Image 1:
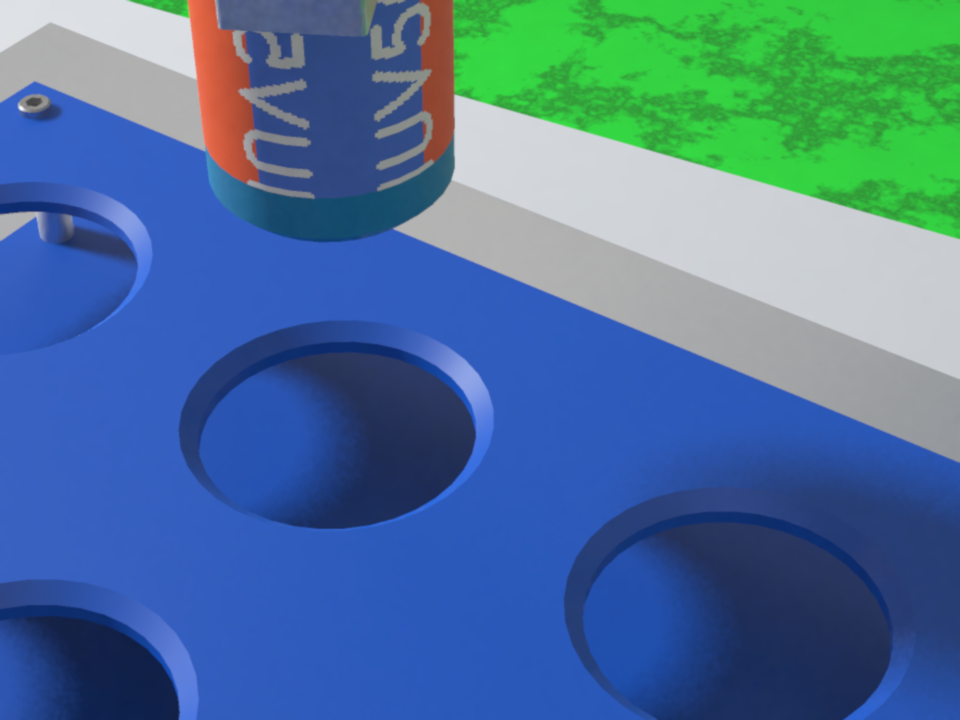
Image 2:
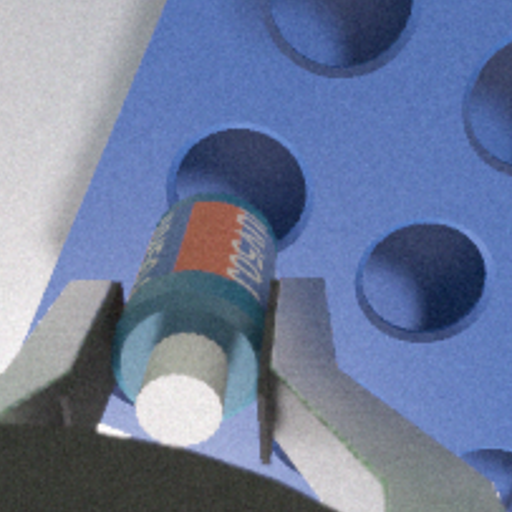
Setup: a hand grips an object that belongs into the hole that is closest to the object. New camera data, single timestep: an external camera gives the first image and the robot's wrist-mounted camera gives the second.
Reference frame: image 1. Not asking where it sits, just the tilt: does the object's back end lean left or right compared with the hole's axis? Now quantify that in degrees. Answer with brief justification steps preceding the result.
Leading end at (332, 179)
10 mm back along its center line: (327, 98)
If it were straight, that would be at (328, 97)
The difference has a component of 0.3 px left
At about 9.88 px/mm, that's 0.3 / 9.88 = 0.0 mm
Its back end leans asin(0.0 / 10) = 0° that way
Final answer: 0°
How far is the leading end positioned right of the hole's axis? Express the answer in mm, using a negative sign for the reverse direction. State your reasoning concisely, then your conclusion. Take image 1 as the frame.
Leading end at (332, 179), hole at (336, 419)
Gap along the axis ≈ 31.7 mm
Pushed straight in, it lands at (346, 405)
Its miss has a component of 10.3 px right
Scale that way ≈ 8.73 px/mm
Offset = 10.3 / 8.73 = 1.2 mm
Final answer: 1.2
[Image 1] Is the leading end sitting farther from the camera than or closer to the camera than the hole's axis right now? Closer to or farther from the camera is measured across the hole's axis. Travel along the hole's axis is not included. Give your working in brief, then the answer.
Image 1: leading end at (332, 179), hole at (336, 419)
Image 2: leading end at (215, 246), hole at (240, 194)
Let g be the gap along the axis, d the offset away from image 1's camera, and s the offset to the right in image 1
s ≈ 1.2 mm
In image 1 it looks 25.1 mm out along the axis: 0.75 g + 0.67 d = 25.1
In image 2 it looks -2.5 mm across the axis (right is positive): -0.89 d - 0.45 s = -2.5
Solving: g = 31.5 mm, d = 2.2 mm
Final answer: Farther
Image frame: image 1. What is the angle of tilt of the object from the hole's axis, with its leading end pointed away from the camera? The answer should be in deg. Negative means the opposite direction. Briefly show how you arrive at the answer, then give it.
If it were straight, the object would be seen about 55° from end-on
It's seen about 54° from end-on
Its back end leans 55 - 54 = 1° closer to the camera, so its leading end points farther from the camera
Final answer: 1
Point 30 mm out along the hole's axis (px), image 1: (323, 205)
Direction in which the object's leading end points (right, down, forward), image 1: [0.00, 0.75, 0.66]
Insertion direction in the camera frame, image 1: [0.00, 0.76, 0.65]
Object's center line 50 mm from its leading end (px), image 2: (186, 378)
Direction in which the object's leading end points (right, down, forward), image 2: [-0.03, -0.46, 0.89]
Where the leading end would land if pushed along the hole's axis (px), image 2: (230, 191)
